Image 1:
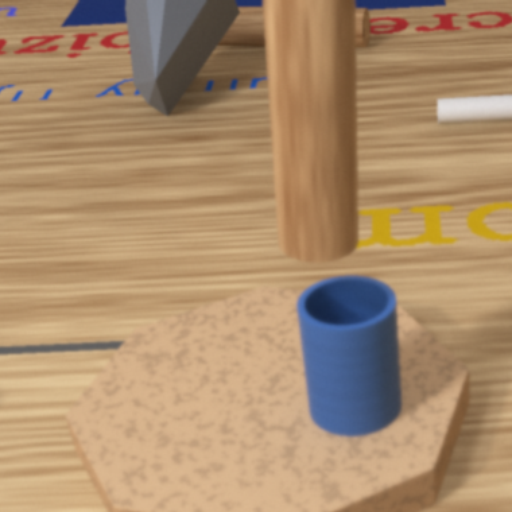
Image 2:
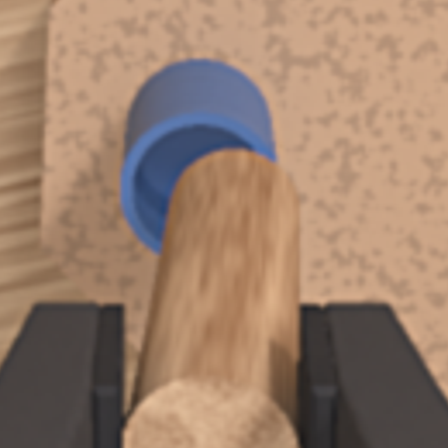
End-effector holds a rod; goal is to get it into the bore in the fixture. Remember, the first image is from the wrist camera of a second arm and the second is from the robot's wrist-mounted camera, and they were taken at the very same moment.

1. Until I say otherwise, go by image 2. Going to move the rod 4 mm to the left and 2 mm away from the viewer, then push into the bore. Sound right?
Not yet. Tilt the rod's tail end 3.2 deg to the right, pivoting on its tip. Then make that move, and guide it straight in.
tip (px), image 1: (318, 241)
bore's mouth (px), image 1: (346, 301)
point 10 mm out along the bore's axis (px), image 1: (342, 252)
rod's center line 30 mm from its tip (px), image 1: (311, 68)
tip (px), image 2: (235, 212)
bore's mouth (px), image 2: (200, 190)
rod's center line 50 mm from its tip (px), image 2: (213, 414)
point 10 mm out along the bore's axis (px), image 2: (201, 219)
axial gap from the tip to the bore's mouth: 13 mm
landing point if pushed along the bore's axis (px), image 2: (232, 174)
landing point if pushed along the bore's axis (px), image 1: (325, 305)
